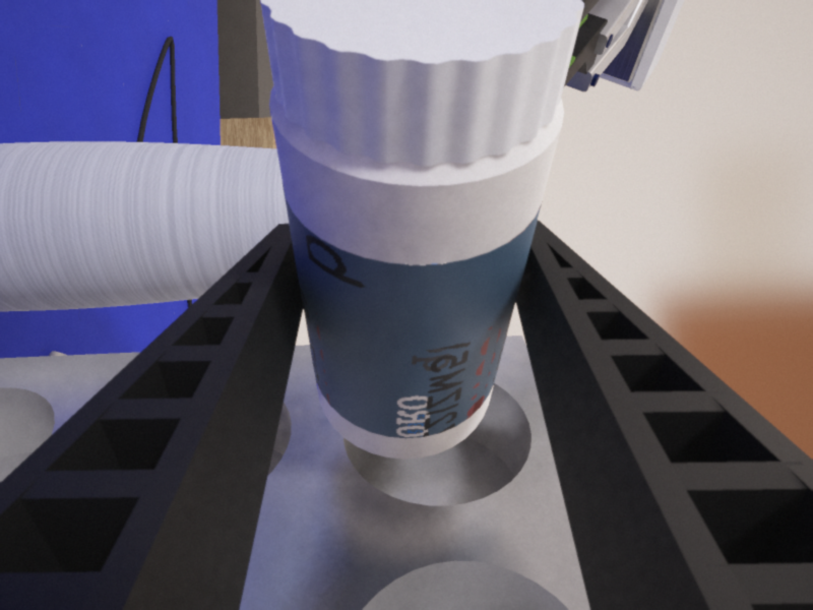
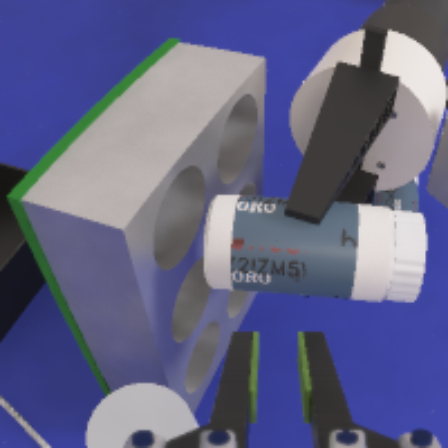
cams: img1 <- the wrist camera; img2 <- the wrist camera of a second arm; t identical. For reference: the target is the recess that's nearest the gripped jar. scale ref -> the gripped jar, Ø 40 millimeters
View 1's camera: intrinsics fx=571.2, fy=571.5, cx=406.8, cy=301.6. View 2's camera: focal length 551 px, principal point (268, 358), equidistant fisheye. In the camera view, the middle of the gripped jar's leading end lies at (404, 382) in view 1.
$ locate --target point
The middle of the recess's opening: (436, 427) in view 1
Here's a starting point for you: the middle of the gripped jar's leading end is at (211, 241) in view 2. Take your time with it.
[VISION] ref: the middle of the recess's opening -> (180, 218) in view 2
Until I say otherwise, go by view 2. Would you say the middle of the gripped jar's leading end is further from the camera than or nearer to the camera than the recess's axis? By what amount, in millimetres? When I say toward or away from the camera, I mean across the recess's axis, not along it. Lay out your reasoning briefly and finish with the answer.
View 2: leading end at (211, 241), recess at (180, 218)
View 1: leading end at (404, 382), recess at (436, 427)
Let g be the gap along the axis, d the offset away from view 2's camera, and s the offset downward in view 2
s ≈ 5.3 mm
In view 2 it looks 15.4 mm out along the axis: 0.92 g + 0.39 d = 15.4
In view 1 it looks 10.0 mm out along the axis: 0.7 g - 0.5 d + 0.5 s = 10.0
Solving: g = 14.4 mm, d = 5.5 mm
Answer: further, 5.5 mm
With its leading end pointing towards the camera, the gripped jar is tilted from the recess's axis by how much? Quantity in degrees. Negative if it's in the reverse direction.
9
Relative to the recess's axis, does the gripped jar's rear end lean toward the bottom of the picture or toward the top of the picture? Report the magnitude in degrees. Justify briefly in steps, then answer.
Leading end at (211, 241)
50 mm back along its center line: (330, 249)
If it were straight, that would be at (324, 277)
The difference has a component of 29.0 px toward the top of the picture
At about 2.43 px/mm, that's 29.0 / 2.43 = 11.9 mm
Its rear end leans asin(11.9 / 50) = 14° that way, so its leading end points toward the bottom of the picture
Answer: up, 14°
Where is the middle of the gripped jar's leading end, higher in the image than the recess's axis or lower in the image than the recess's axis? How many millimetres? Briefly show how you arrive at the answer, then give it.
Leading end at (211, 241), recess at (180, 218)
Gap along the axis ≈ 14.4 mm
Pushed straight in, it lands at (182, 231)
Its miss has a component of 12.5 px toward the bottom of the picture
Scale that way ≈ 2.34 px/mm
Offset = 12.5 / 2.34 = 5.3 mm
Answer: lower, 5.3 mm
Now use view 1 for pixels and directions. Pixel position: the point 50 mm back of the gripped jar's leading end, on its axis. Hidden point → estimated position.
(411, 219)
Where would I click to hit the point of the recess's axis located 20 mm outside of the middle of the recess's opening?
(437, 363)
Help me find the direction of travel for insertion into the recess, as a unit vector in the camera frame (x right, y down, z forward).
[0.01, 0.84, 0.54]
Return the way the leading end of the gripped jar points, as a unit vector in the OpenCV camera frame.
[-0.03, 0.65, 0.76]
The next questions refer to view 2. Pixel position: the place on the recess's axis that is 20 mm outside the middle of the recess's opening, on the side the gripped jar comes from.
(223, 231)
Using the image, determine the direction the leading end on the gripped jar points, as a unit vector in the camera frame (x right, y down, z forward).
[-0.99, -0.08, 0.06]
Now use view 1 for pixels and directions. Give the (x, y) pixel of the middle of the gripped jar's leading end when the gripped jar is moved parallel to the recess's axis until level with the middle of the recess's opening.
(405, 427)
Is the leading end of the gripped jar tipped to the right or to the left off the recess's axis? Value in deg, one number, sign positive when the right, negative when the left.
-3
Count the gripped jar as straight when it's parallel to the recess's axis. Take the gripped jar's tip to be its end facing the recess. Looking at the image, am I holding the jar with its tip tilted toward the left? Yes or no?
Yes
